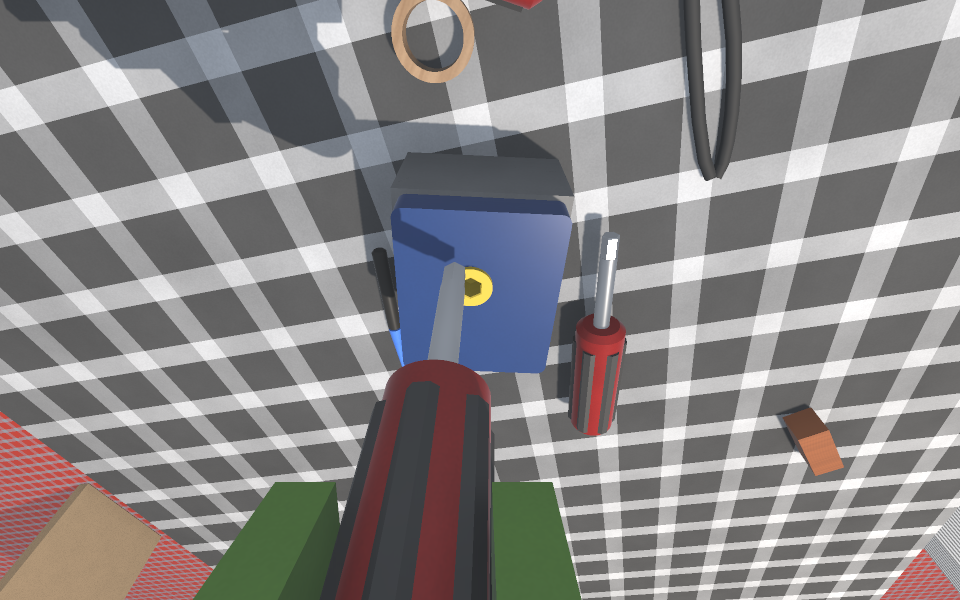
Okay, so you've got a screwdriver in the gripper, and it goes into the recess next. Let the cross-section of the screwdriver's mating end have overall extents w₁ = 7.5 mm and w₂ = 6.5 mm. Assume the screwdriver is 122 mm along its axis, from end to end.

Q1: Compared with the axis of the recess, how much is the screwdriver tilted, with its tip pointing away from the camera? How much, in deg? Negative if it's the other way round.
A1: -1.2

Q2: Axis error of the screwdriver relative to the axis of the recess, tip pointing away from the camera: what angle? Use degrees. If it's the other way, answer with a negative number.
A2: -1.2

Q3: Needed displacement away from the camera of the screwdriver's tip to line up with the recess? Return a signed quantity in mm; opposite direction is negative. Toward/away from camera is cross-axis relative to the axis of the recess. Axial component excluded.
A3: 10.5

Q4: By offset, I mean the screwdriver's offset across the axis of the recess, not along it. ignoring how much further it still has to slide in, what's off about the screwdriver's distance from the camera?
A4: it's too close

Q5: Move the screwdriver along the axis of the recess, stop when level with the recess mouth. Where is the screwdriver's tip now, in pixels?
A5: [456, 261]

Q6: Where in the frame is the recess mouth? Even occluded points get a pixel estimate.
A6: [470, 288]

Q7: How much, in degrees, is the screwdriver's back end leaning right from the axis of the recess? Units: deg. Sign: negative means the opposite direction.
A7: -0.8

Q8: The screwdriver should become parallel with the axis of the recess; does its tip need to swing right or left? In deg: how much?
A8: Left, 0.8 degrees

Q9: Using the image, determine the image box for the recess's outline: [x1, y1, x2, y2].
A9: [459, 278, 480, 297]

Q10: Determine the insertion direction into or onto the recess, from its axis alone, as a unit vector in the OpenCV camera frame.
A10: [0.01, -0.59, 0.81]

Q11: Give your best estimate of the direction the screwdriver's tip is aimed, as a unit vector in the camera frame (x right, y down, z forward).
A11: [0.03, -0.60, 0.80]
